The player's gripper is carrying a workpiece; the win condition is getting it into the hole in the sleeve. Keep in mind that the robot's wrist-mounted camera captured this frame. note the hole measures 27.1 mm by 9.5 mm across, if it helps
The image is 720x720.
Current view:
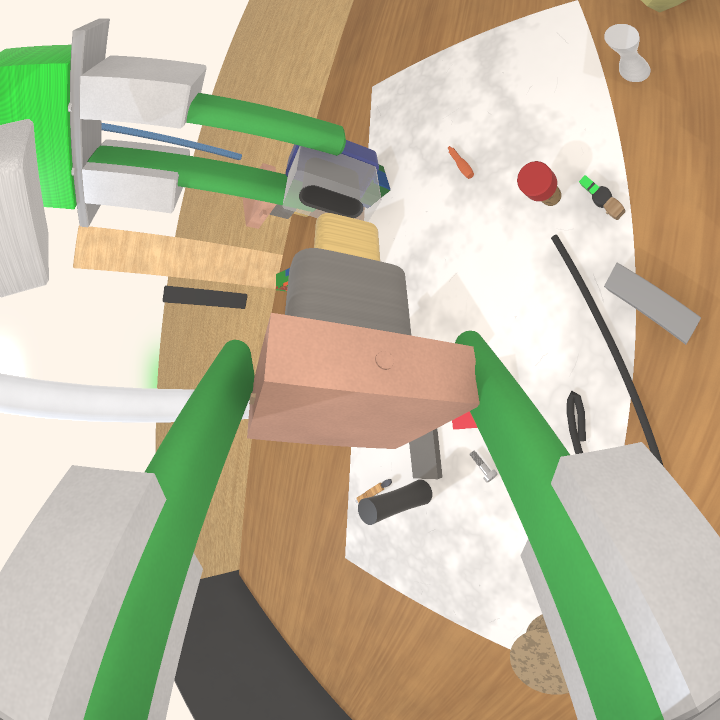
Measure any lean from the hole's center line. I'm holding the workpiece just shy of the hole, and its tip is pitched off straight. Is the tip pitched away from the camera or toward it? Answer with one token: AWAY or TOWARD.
TOWARD
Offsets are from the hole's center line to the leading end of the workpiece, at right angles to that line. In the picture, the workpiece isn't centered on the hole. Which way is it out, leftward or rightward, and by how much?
Rightward, 7 mm
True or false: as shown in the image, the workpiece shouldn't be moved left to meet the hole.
False
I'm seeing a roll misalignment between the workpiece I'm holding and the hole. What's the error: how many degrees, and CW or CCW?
6° CCW
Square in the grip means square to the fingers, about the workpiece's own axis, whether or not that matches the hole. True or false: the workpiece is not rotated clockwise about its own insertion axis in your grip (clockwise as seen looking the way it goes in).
False
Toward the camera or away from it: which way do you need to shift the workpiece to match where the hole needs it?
Toward
